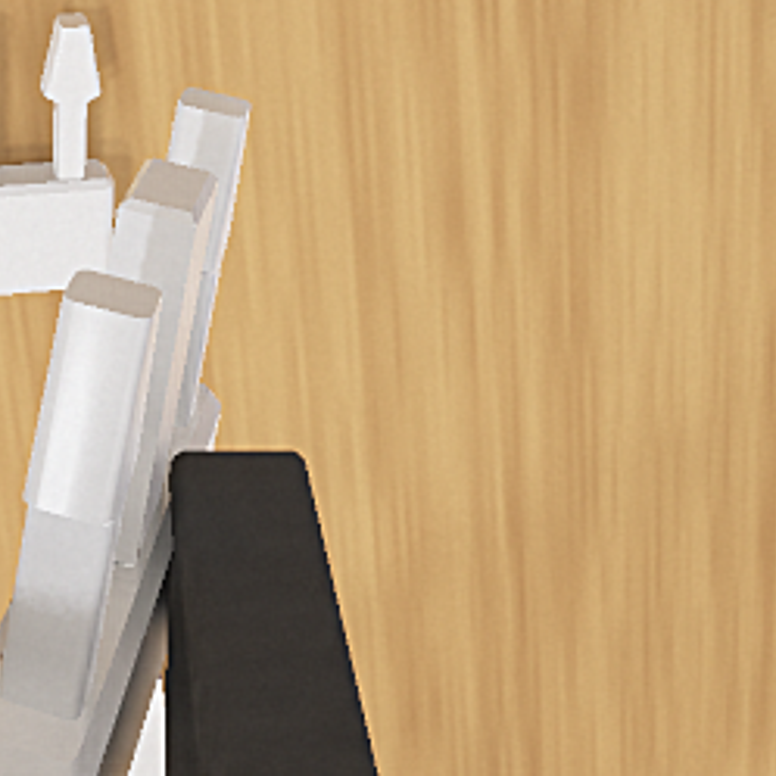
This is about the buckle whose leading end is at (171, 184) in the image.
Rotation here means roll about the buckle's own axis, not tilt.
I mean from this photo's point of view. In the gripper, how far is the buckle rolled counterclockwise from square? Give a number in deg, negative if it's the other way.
-14

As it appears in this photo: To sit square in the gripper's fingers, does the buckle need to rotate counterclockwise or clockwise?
Counterclockwise

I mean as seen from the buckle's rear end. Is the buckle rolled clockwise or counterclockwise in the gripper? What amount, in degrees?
14° counterclockwise

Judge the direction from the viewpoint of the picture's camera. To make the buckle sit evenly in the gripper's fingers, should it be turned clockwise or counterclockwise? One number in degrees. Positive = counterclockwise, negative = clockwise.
14
